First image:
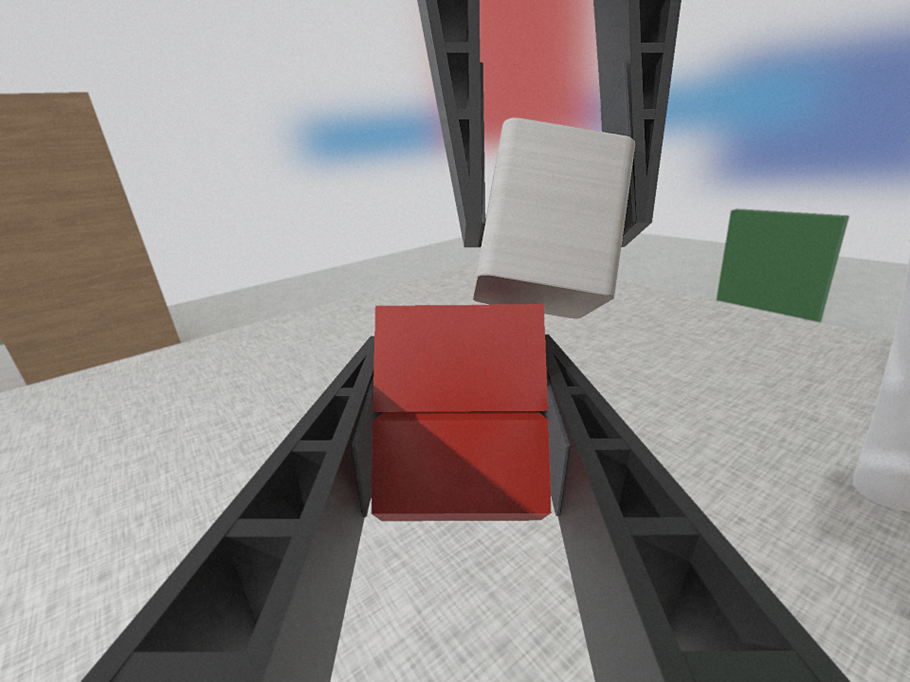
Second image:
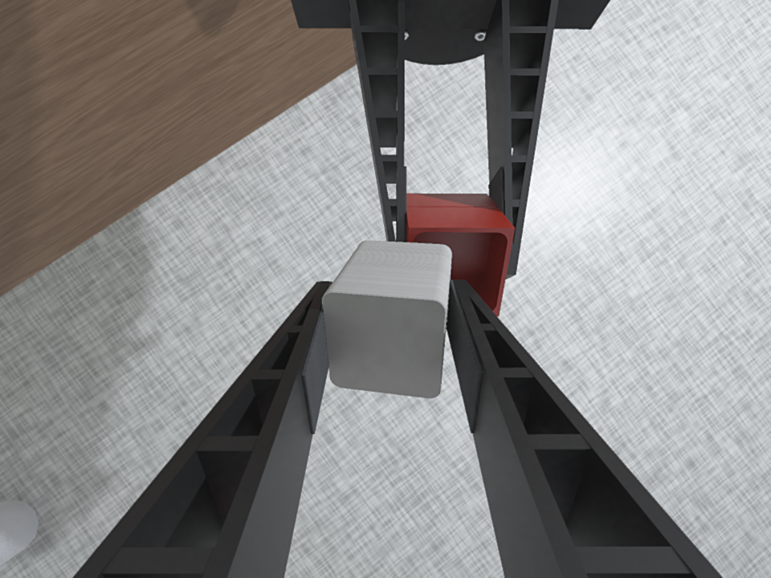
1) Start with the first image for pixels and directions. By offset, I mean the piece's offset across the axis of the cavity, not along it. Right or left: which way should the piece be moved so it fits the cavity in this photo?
left
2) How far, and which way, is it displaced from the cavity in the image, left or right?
17.5 mm right
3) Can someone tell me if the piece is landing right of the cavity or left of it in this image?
It's landing right of it.
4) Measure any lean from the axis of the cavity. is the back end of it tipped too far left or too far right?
right
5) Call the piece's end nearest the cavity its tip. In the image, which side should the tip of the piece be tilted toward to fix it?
Right
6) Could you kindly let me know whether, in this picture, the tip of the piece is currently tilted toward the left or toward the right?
The tip is tilted toward the left.
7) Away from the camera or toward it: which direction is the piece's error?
Away from the camera.
